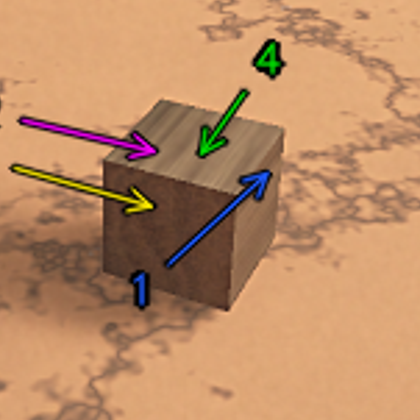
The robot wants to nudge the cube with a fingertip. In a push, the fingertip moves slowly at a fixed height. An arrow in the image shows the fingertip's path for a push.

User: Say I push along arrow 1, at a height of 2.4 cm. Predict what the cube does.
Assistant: It slides, and turns counterclockwise by about 60° (seen from above).
